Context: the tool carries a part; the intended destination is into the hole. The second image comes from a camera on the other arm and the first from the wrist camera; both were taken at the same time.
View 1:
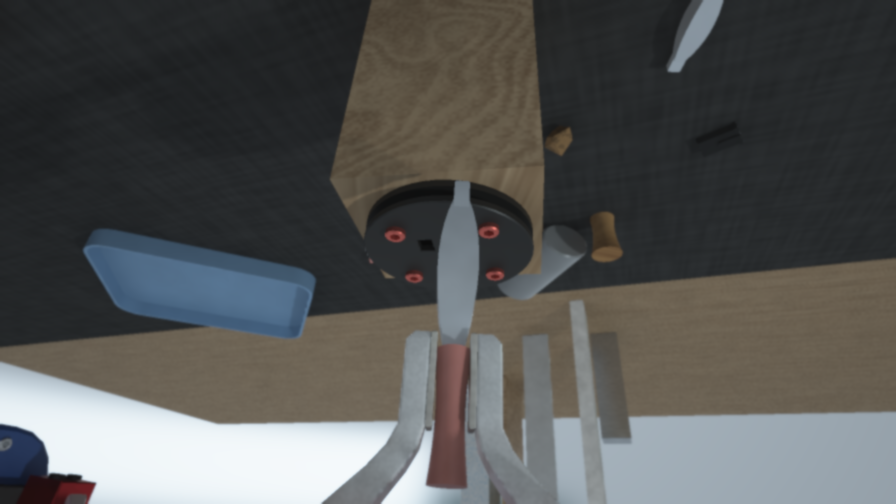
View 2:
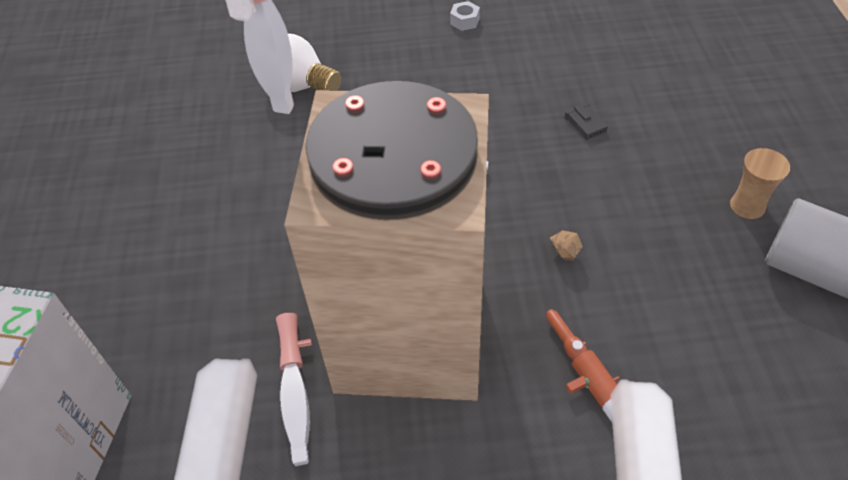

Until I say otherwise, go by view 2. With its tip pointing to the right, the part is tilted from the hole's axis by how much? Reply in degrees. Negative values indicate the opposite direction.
0.1
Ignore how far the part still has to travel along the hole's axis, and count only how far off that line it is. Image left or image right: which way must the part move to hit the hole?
Image right
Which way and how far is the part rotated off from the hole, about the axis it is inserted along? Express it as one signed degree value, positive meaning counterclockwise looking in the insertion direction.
-10.1°
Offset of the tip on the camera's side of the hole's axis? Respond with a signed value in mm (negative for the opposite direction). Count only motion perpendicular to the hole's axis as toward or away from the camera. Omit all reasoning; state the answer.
-23.4
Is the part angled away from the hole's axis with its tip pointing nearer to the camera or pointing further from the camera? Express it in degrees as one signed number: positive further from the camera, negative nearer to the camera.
0.3
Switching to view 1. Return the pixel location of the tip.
(462, 186)
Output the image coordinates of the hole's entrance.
(426, 245)
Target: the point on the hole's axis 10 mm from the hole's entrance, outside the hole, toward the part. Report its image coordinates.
(423, 273)
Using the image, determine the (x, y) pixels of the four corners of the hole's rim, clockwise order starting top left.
(417, 240), (431, 239), (434, 250), (421, 251)
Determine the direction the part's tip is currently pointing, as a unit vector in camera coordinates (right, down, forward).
[0.06, -0.86, 0.51]
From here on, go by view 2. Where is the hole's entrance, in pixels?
(373, 151)
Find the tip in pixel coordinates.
(284, 109)
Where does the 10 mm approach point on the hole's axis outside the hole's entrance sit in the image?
(370, 128)
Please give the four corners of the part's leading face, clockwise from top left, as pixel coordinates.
(278, 105), (292, 107), (289, 114), (275, 111)
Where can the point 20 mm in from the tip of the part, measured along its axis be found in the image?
(271, 60)
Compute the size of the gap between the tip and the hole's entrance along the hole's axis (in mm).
2.3 mm
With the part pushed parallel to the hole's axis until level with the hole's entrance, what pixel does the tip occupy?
(285, 114)
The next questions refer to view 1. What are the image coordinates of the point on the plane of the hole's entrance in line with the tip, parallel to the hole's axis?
(462, 179)
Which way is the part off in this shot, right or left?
It's off to the right.
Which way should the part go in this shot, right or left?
It should go left.
